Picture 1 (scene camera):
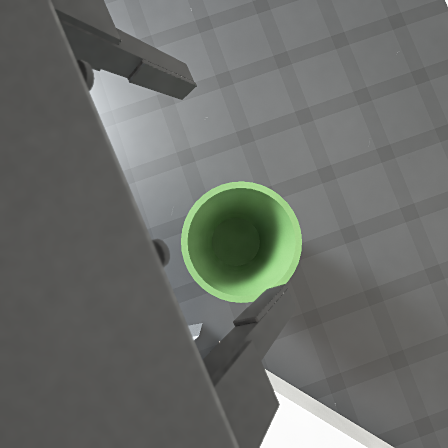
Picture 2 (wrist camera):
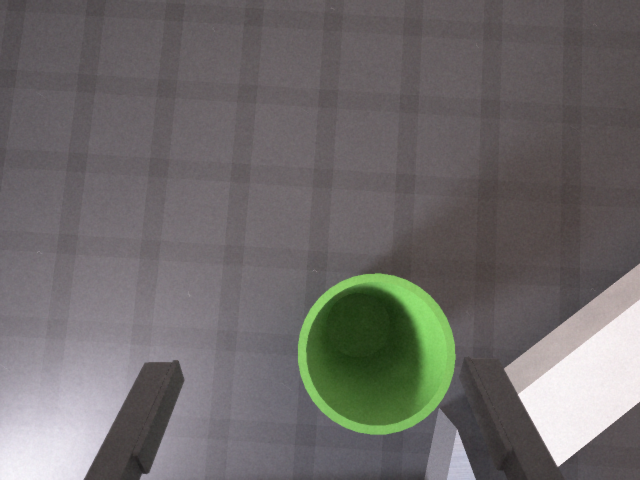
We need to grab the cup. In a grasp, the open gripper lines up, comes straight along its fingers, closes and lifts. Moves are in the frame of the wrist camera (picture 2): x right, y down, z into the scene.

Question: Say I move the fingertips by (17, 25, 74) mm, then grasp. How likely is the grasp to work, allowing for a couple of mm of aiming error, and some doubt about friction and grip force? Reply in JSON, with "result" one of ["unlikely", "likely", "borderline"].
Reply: {"result": "borderline"}
